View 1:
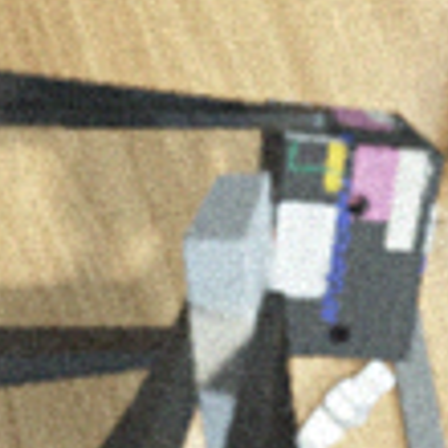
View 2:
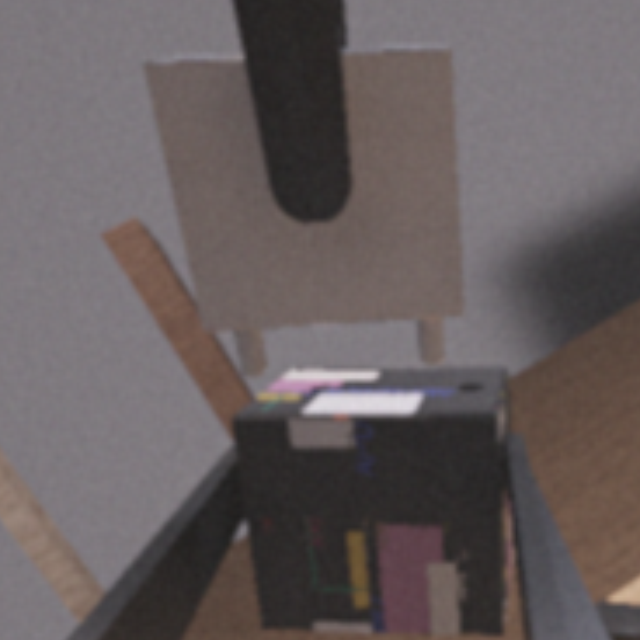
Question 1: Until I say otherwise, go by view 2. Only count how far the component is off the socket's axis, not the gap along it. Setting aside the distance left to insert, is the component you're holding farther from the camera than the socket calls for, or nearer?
Nearer
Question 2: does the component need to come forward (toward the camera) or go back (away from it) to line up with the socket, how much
back, 21 mm
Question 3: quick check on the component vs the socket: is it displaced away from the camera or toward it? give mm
toward the camera, 21 mm
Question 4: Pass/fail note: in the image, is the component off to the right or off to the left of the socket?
Off to the left
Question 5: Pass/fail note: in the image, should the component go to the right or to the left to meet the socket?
To the right
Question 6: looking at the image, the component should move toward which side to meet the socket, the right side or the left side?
the right side
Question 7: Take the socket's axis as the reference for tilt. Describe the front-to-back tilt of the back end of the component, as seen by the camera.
Leaning toward the camera
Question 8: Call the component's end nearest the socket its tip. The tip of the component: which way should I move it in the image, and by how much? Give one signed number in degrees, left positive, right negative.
1.8°
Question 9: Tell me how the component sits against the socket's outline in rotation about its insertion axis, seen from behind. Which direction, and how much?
Counterclockwise, 9.9 degrees
